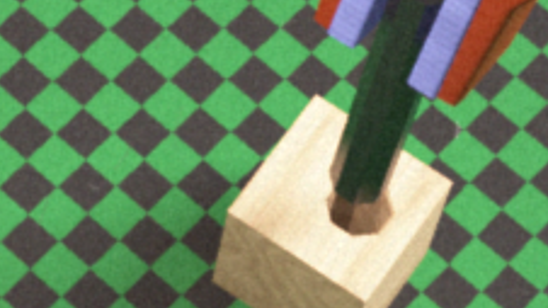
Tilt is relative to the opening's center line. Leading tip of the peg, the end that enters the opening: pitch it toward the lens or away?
Away

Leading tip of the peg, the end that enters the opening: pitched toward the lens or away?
Toward the lens

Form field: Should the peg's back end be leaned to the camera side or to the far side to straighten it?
The back end should be leaned 7° to the camera side.

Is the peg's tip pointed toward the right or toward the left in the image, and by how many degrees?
Toward the left, 2°

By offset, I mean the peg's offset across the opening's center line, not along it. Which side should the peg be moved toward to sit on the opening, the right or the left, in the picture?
right

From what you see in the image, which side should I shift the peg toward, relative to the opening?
The right
